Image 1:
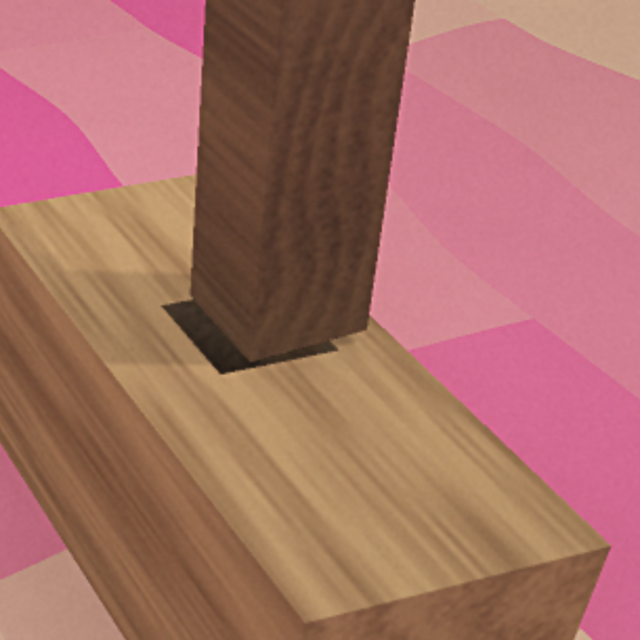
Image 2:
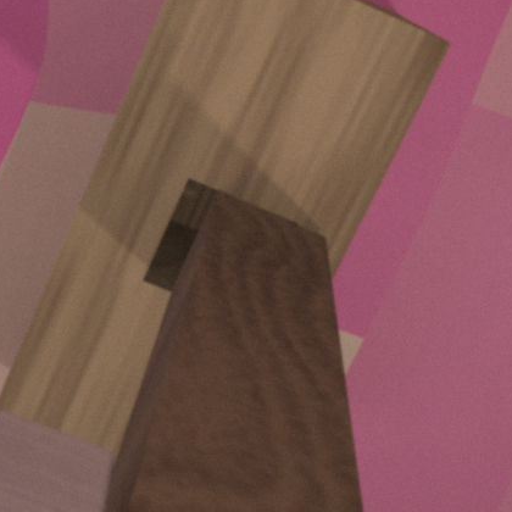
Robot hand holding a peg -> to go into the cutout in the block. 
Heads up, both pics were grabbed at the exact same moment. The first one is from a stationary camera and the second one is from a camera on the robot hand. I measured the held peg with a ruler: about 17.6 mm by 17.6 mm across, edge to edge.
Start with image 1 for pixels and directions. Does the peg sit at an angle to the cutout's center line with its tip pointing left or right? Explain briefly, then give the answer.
Tip at (276, 314)
30 mm back along its center line: (295, 117)
If it were straight, that would be at (313, 113)
The difference has a component of 17.4 px left
At about 8.14 px/mm, that's 17.4 / 8.14 = 2.1 mm
Its back end leans asin(2.1 / 30) = 4° that way, so its tip points right
Final answer: right
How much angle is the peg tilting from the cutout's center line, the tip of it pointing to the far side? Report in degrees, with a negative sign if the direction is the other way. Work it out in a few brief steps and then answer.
Tip at (276, 314)
30 mm back along its center line: (295, 117)
If it were straight, that would be at (313, 113)
The difference has a component of 4.8 px to the near side
At about 3.46 px/mm, that's 4.8 / 3.46 = 1.4 mm
Its back end leans asin(1.4 / 30) = 3° that way, so its tip points to the far side
Final answer: 3
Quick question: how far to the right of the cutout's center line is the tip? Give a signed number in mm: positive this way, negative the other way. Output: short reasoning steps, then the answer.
Tip at (276, 314), cutout at (248, 327)
Gap along the axis ≈ 0.9 mm
Pushed straight in, it lands at (275, 320)
Its miss has a component of 25.4 px right
Scale that way ≈ 7.38 px/mm
Offset = 25.4 / 7.38 = 3.4 mm
Final answer: 3.4
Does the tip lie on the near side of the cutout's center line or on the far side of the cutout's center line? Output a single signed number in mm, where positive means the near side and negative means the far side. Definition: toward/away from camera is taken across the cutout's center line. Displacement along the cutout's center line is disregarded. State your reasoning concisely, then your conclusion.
Image 1: tip at (276, 314), cutout at (248, 327)
Image 2: tip at (248, 262), cutout at (219, 252)
Let g be the gap along the axis, d the offset away from image 1's camera, and s the offset to the right in image 1
s ≈ 3.4 mm
In image 1 it looks 2.3 mm out along the axis: 0.84 g + 0.54 d = 2.3
In image 2 it looks 4.3 mm across the axis (right is positive): 0.85 d + 0.52 s = 4.3
Solving: g = 0.8 mm, d = 3.0 mm
Final answer: -3.0
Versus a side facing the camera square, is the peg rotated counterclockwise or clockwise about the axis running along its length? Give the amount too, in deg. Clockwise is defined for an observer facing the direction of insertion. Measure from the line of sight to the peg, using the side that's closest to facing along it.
counterclockwise, 32 degrees
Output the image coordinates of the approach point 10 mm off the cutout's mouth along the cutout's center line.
(259, 264)
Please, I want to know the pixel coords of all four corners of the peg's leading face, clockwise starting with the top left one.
(194, 298), (299, 270), (362, 331), (251, 362)
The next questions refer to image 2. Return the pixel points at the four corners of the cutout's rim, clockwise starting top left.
(188, 177), (297, 223), (249, 323), (142, 280)
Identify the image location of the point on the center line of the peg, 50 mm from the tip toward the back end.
(227, 437)
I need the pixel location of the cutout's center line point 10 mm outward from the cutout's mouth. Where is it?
(220, 278)
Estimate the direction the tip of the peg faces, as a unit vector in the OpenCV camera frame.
[0.08, -0.22, 0.97]
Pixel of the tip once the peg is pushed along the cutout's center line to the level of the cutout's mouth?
(247, 260)
